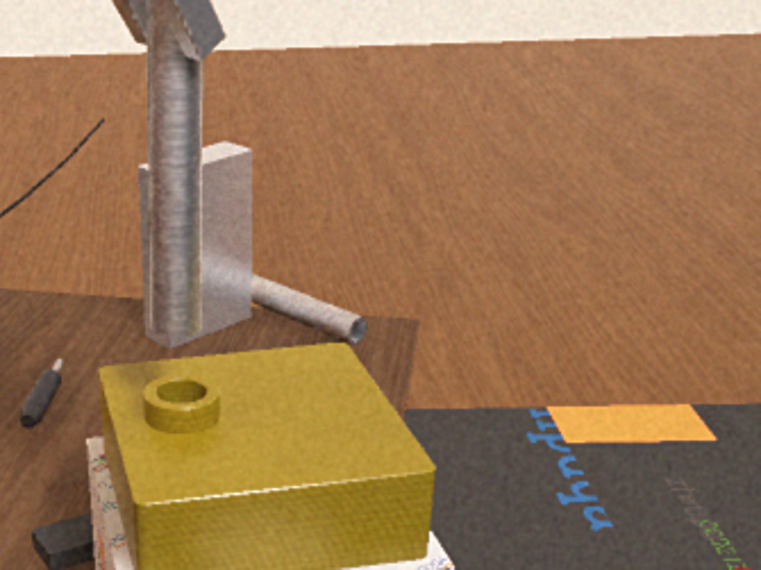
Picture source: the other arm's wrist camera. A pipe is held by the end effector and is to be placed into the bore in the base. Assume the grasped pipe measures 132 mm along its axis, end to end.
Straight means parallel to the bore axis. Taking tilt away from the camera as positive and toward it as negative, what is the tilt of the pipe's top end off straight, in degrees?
+3°
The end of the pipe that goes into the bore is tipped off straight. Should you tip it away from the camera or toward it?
away
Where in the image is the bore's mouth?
(181, 390)
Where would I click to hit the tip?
(175, 327)
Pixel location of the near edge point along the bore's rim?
(181, 402)
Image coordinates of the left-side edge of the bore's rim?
(155, 391)
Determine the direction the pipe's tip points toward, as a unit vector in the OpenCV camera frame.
[0.02, 0.90, 0.43]
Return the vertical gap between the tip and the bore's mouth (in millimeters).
21 mm
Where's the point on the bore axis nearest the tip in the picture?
(179, 326)
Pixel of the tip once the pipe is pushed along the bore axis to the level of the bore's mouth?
(177, 392)
